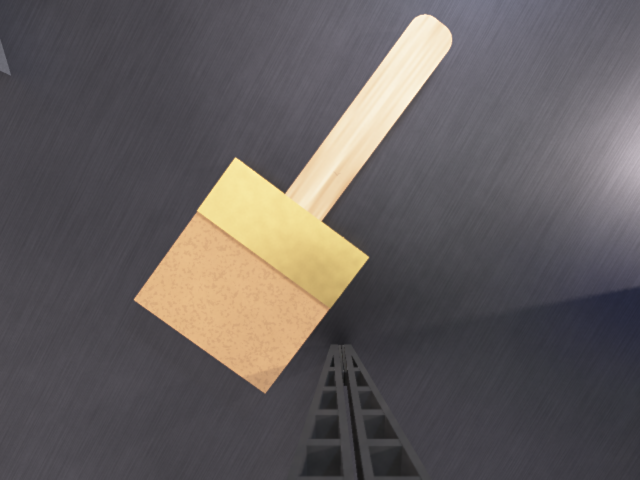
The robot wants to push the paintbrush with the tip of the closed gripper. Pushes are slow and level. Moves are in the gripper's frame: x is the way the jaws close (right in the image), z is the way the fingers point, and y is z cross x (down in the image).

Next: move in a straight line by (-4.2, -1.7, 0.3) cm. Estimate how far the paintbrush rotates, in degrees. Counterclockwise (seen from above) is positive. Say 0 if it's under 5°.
-20

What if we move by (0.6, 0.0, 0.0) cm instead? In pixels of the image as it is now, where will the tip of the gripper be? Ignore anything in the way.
(355, 351)
